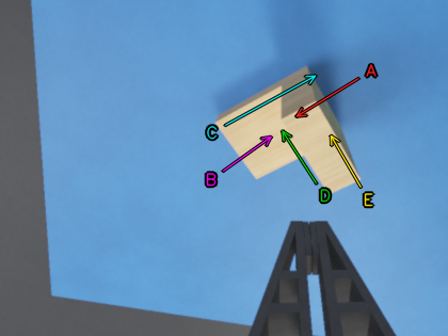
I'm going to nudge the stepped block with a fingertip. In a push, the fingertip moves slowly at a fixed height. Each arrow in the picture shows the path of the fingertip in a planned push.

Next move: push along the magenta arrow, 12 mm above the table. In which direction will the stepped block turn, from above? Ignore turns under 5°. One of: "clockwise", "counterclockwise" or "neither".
neither
